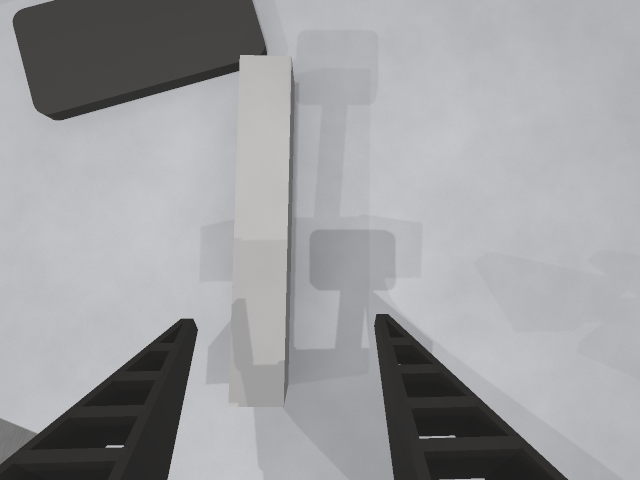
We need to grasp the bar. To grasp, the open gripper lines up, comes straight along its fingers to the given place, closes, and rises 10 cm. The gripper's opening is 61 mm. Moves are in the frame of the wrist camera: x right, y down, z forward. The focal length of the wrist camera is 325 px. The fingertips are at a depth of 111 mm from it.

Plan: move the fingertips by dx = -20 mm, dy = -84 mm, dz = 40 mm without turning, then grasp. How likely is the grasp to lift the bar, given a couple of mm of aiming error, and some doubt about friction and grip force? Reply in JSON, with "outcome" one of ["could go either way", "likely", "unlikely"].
{"outcome": "unlikely"}

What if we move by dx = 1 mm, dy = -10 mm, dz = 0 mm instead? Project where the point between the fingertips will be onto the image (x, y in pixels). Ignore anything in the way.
(289, 292)

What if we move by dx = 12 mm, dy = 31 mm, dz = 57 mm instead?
(321, 353)
